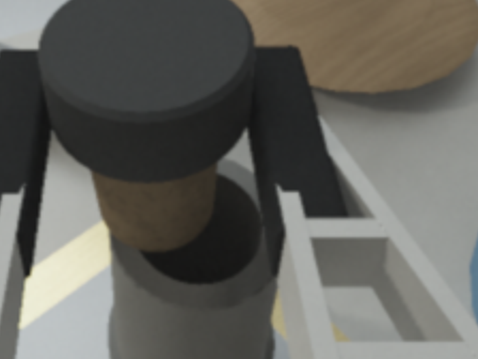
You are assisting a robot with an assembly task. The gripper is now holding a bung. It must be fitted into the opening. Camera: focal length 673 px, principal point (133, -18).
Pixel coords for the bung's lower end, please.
(155, 198)
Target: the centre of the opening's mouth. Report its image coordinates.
(196, 222)
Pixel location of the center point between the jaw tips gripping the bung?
(148, 69)
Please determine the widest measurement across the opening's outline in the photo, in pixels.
131 px
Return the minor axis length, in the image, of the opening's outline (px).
114 px
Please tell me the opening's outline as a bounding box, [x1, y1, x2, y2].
[131, 168, 261, 284]
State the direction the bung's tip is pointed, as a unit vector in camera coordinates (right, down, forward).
[0.06, 0.80, 0.60]
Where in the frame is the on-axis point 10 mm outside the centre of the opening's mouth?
(198, 189)
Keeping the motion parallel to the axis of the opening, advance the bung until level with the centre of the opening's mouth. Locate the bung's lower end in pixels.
(155, 205)
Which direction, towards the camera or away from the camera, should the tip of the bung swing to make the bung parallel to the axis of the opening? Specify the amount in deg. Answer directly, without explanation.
0°
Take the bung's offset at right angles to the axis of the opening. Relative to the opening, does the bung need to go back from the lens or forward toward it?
Forward toward the lens, 3.2 mm.
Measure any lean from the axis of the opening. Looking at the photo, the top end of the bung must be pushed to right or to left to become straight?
right
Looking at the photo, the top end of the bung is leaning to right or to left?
left
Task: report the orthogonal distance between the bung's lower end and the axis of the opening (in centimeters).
0.84 cm
